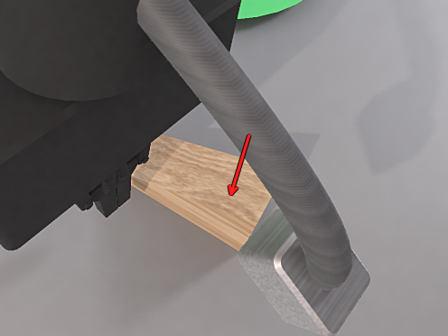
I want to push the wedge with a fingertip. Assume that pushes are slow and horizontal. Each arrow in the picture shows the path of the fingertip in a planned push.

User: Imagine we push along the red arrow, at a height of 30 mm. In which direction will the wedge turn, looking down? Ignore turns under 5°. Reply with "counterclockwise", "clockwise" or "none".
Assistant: clockwise
